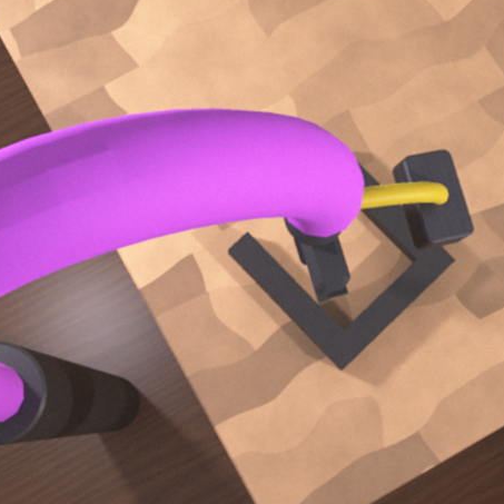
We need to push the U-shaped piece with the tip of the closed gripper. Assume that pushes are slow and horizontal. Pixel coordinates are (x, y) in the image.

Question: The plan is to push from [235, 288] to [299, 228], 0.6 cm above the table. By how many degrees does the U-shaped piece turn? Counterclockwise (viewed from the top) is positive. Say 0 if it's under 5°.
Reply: -26
